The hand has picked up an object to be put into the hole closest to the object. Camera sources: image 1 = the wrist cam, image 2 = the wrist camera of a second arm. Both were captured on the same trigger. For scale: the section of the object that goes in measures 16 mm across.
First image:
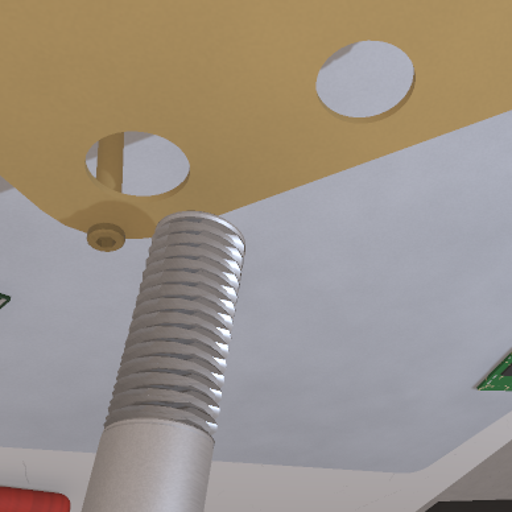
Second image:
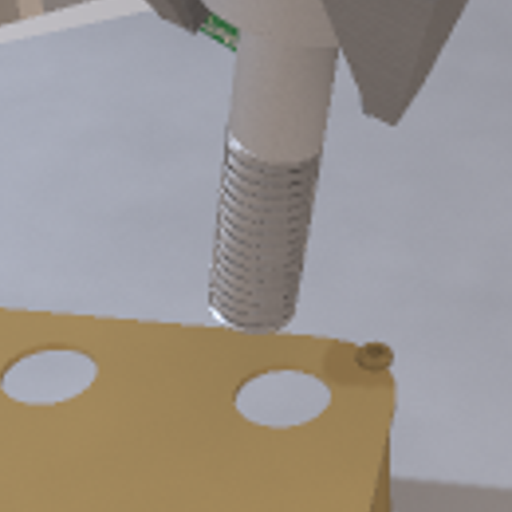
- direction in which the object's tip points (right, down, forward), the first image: [-0.02, -0.82, 0.58]
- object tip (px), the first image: (201, 237)
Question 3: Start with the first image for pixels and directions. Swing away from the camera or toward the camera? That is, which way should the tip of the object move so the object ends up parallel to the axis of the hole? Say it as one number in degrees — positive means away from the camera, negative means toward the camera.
3
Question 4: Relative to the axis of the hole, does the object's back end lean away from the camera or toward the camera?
away
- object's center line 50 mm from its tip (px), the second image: (285, 70)
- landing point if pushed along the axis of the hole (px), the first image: (198, 186)
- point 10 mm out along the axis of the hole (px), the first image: (138, 210)
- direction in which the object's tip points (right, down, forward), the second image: [-0.20, 0.70, 0.69]
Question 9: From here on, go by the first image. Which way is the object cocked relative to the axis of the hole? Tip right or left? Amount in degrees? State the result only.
right, 11 degrees
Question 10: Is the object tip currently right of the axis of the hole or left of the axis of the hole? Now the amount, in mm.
right, 10.2 mm
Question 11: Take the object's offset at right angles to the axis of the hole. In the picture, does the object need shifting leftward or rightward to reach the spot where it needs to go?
It needs shifting leftward.
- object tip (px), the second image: (251, 306)
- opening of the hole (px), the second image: (282, 394)
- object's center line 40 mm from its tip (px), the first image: (156, 455)
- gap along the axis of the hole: 12.6 mm
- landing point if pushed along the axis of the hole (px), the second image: (256, 360)
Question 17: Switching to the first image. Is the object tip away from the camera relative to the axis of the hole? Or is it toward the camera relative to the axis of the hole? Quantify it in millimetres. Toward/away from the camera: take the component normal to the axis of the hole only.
away, 4.0 mm
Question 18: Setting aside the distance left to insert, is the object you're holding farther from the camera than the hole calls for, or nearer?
Farther
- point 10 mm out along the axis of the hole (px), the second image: (279, 351)
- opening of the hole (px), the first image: (138, 168)
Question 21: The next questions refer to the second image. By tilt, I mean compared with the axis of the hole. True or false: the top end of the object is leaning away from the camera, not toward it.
False
